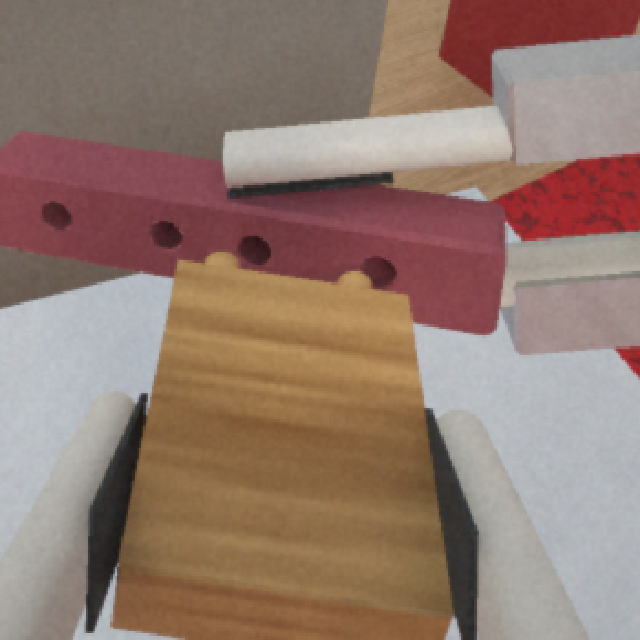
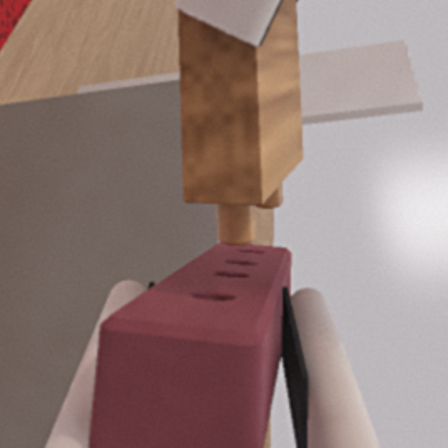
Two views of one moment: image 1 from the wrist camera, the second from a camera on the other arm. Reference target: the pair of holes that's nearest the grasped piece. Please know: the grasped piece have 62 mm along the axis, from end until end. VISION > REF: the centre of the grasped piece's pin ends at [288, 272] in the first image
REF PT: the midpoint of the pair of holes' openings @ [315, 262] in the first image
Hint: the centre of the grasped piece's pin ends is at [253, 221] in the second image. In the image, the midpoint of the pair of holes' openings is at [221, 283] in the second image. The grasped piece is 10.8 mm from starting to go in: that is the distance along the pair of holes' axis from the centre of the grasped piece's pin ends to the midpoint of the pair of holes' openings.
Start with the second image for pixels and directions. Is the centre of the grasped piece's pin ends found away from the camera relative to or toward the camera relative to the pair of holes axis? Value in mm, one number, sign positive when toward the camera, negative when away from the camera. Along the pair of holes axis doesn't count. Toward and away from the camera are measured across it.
-2.8
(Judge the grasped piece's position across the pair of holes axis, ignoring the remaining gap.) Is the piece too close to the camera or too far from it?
Too far
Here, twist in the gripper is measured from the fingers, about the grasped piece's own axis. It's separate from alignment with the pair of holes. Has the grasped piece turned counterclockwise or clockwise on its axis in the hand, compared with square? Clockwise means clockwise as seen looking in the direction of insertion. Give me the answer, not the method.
clockwise
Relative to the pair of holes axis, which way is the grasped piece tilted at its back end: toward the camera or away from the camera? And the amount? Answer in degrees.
toward, 11°
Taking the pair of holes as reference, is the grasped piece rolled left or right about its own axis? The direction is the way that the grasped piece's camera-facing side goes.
left
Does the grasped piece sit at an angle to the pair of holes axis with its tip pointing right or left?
right
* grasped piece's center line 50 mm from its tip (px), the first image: [280, 527]
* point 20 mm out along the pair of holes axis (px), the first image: [294, 330]
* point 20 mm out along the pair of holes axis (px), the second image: [228, 168]
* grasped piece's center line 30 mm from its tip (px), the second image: [247, 60]
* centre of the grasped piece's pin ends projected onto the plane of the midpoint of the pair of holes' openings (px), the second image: [251, 283]
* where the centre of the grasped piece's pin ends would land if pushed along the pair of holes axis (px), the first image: [299, 238]
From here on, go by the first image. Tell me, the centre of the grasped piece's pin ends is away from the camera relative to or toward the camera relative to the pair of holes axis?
toward
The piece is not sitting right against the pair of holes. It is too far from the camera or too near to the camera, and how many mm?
Too near to the camera, by 4.1 mm.
